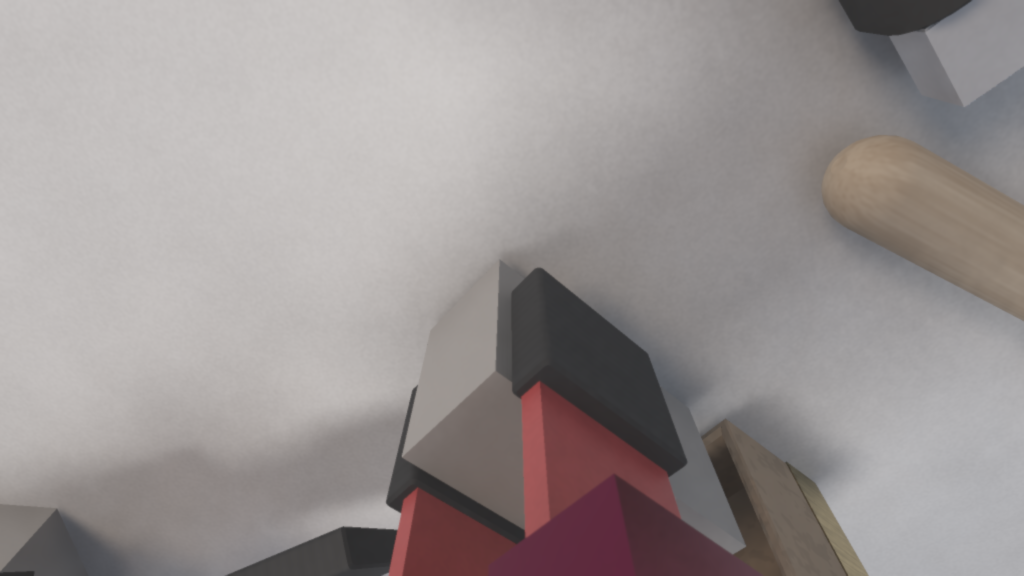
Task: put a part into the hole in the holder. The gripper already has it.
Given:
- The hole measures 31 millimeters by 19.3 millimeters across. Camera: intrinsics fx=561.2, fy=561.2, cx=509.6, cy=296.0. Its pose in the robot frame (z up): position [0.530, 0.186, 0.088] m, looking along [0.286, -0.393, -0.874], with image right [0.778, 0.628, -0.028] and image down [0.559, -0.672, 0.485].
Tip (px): (671, 496)
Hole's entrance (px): (702, 523)
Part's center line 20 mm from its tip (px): (592, 441)
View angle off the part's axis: 47°
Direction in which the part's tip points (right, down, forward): [0.75, 0.57, 0.33]
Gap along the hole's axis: 7.6 mm
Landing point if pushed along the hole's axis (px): (700, 515)
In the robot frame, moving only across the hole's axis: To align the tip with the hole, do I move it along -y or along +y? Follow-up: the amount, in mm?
0.0 mm
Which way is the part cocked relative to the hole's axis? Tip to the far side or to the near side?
Far side
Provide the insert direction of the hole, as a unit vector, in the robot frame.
[1.00, 0.00, 0.00]
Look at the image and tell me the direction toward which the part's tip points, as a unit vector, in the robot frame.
[1.00, -0.04, -0.03]
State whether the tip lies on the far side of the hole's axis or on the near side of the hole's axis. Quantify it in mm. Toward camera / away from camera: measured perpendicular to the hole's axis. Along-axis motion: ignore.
Far side, 1.4 mm
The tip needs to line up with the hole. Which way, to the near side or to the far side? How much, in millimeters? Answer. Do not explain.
Near side, 1.4 mm
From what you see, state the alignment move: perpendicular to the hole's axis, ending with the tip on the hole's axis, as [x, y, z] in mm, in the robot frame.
[0.0, 0.0, 1.6]
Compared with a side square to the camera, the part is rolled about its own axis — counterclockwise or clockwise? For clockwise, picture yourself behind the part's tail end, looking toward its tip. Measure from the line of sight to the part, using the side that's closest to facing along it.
Clockwise
